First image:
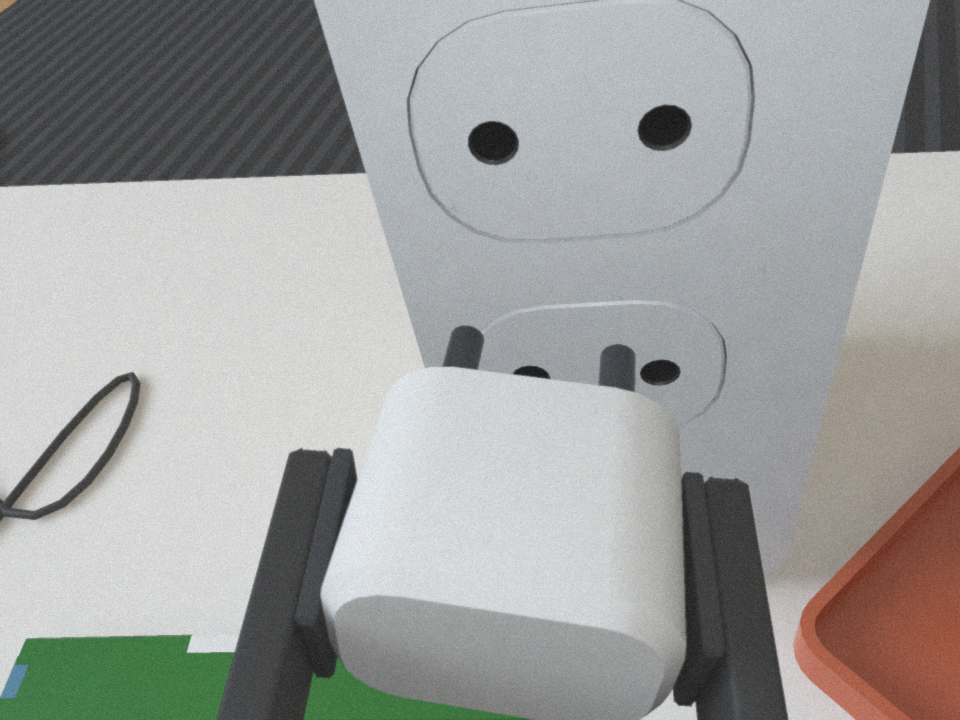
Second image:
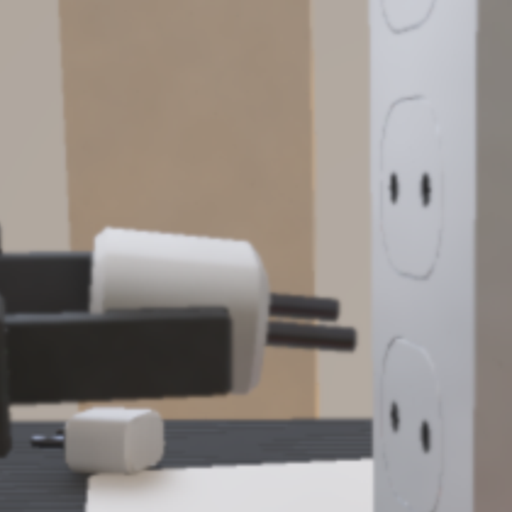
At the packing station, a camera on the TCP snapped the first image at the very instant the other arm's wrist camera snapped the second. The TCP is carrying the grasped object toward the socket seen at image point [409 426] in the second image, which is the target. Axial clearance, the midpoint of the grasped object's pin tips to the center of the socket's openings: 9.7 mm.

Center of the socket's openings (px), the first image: (594, 375)
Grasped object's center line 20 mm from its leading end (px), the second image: (230, 315)
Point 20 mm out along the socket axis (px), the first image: (597, 490)
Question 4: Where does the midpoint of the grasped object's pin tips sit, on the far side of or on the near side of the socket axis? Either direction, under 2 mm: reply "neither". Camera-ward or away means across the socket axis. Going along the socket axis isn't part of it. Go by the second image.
Far side
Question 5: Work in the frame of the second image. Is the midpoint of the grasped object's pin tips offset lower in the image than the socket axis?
No
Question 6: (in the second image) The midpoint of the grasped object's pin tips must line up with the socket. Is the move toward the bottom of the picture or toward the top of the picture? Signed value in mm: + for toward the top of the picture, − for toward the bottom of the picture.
-18
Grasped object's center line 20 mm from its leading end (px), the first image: (524, 467)
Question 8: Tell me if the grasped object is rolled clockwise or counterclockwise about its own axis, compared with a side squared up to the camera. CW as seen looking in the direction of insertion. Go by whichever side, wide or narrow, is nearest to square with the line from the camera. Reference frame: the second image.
Clockwise
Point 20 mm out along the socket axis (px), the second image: (296, 433)
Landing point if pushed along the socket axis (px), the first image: (543, 292)
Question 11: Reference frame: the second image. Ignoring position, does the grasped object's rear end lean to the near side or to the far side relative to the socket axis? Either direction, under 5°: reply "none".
none
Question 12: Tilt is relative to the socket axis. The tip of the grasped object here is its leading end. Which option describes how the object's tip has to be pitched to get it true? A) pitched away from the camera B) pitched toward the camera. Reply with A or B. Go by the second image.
A
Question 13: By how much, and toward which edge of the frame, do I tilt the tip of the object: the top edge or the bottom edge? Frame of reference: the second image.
6.6° toward the top edge
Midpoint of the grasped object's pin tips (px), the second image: (346, 324)
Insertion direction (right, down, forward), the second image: [0.94, -0.05, 0.33]
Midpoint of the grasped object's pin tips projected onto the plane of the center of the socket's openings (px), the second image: (400, 323)
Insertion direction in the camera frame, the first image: [0.07, -0.75, 0.66]
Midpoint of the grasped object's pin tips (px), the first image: (542, 345)
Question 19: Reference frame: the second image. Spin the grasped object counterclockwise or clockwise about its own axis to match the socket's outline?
Counterclockwise
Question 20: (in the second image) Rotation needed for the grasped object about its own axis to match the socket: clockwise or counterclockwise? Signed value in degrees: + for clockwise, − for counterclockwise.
-9.6
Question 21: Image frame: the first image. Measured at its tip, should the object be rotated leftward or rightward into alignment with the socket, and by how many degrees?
Leftward, 4.3°
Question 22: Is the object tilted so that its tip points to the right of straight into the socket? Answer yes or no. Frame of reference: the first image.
yes
